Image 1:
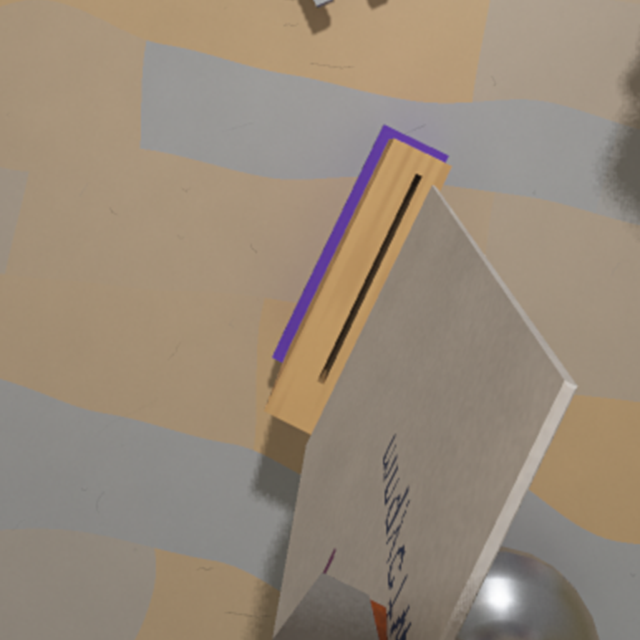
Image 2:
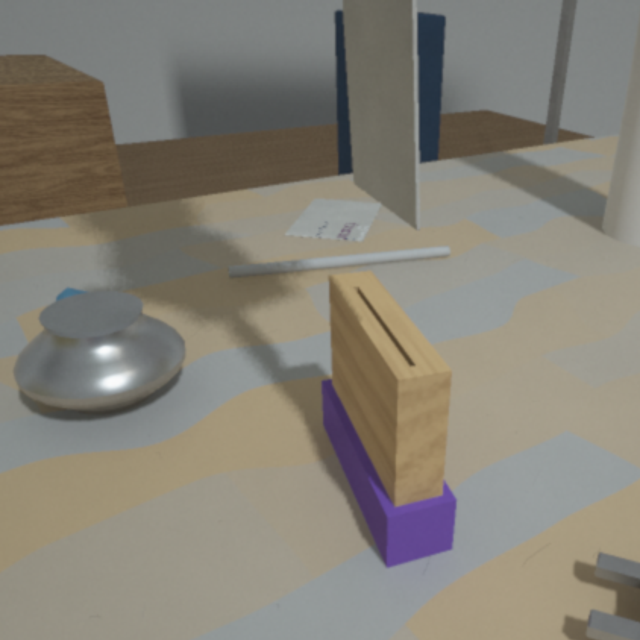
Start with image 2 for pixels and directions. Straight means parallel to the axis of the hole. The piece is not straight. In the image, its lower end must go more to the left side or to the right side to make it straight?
left
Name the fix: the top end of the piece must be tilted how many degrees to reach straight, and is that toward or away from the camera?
3 degrees toward the camera
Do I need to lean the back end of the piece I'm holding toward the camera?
Yes.
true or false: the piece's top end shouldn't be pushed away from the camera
true
